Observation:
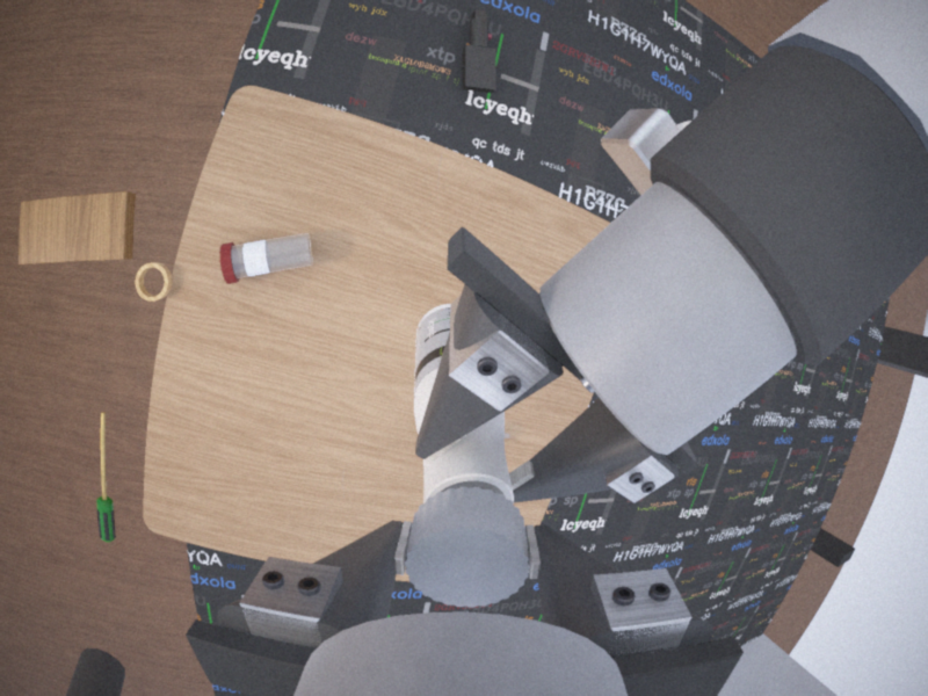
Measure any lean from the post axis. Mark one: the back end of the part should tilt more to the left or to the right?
right
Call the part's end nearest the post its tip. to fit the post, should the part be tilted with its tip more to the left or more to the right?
left
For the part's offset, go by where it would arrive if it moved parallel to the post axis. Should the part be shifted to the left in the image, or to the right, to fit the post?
It should be shifted to the right.
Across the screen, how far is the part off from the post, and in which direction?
1.1 mm to the left
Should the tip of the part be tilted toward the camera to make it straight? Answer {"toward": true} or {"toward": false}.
{"toward": true}
